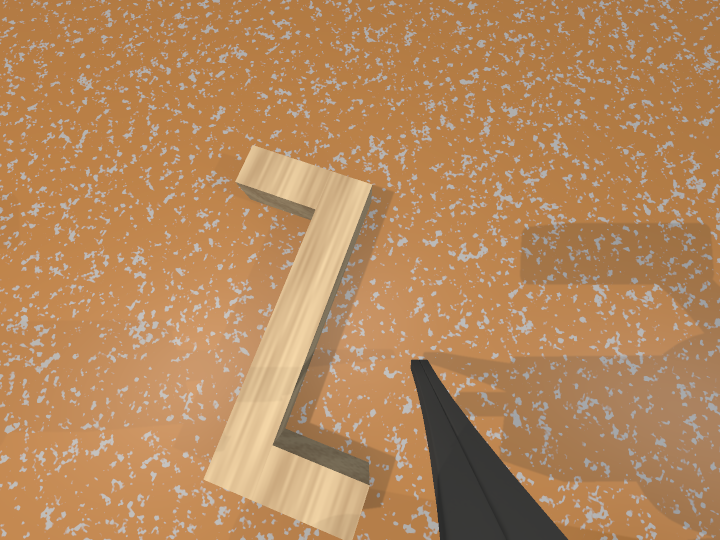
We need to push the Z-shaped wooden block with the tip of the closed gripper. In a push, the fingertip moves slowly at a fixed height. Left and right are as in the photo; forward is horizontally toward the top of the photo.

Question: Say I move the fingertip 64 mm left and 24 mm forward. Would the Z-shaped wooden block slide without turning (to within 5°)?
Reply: Yes

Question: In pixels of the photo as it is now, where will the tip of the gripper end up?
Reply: (283, 311)

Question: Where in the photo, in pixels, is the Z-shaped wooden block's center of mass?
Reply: (300, 318)

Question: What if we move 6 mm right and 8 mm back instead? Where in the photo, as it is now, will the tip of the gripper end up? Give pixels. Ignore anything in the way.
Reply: (431, 381)
